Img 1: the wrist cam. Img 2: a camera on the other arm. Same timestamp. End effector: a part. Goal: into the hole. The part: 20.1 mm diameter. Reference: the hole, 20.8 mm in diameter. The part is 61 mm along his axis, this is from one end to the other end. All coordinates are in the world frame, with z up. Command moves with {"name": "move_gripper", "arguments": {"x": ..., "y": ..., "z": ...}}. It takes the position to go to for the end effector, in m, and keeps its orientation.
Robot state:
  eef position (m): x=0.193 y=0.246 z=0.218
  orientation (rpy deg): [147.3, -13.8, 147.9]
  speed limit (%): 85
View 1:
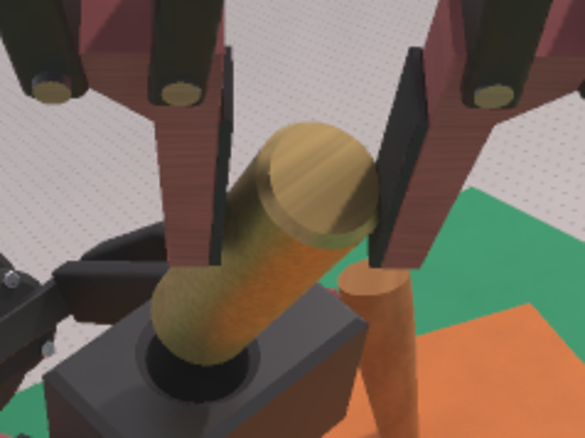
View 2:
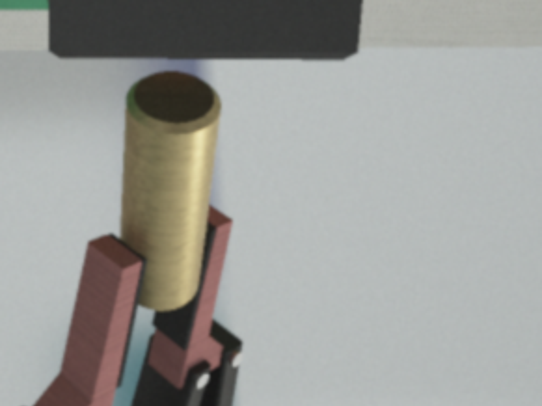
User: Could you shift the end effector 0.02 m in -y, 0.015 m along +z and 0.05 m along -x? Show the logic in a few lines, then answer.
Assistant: Now at x=0.193 y=0.246 z=0.218
Move by x=-0.050 y=-0.020 z=0.015
x: 0.193 - 0.050 = 0.143
y: 0.246 - 0.020 = 0.226
z: 0.218 + 0.015 = 0.233
Answer: {"name": "move_gripper", "arguments": {"x": 0.143, "y": 0.226, "z": 0.233}}
